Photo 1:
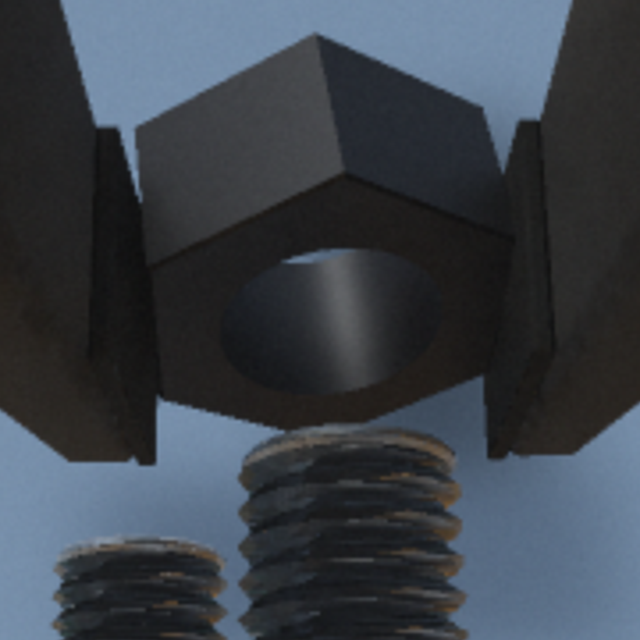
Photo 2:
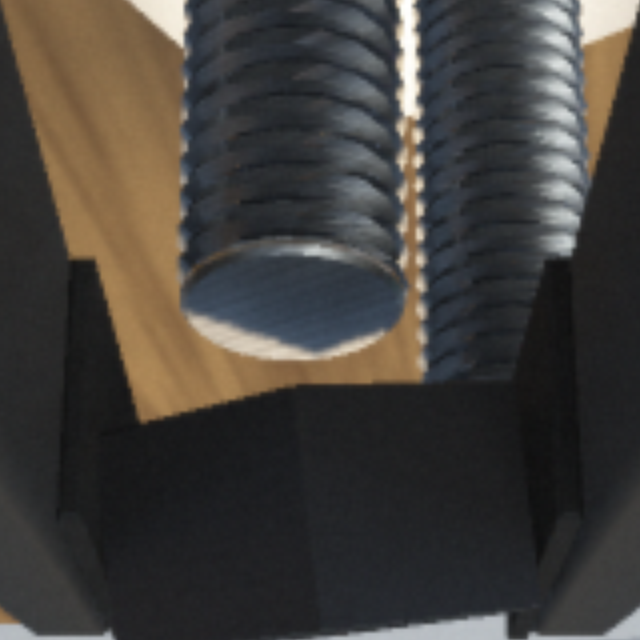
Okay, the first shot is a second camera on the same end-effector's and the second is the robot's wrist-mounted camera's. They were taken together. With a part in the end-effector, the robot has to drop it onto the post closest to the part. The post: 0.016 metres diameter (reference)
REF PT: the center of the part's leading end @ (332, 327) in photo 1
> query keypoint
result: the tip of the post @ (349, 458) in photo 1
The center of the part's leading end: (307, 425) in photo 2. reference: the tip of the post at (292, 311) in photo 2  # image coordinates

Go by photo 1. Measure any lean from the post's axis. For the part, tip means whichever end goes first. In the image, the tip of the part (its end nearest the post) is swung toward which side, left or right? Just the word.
right
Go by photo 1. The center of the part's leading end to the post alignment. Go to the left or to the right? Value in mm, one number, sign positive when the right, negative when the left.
1.0
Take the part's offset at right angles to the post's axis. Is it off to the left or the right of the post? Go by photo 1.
left
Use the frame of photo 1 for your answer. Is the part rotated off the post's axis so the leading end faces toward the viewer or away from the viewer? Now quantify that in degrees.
15° toward
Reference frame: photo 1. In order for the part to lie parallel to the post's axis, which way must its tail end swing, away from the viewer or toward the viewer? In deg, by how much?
15° toward
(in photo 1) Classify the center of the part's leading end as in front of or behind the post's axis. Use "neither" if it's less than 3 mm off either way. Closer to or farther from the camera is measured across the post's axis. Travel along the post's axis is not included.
neither
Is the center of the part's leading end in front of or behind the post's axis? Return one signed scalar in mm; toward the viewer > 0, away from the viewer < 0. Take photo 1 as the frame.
2.1
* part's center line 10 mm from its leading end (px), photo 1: (313, 225)
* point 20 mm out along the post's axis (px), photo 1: (343, 208)
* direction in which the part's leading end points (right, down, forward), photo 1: [0.14, 0.84, -0.53]
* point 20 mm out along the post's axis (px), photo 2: (291, 592)
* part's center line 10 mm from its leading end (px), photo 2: (326, 578)
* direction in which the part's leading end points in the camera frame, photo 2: [-0.12, -0.99, -0.01]
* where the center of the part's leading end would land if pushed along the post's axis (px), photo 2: (307, 296)
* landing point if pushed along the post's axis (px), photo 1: (334, 449)
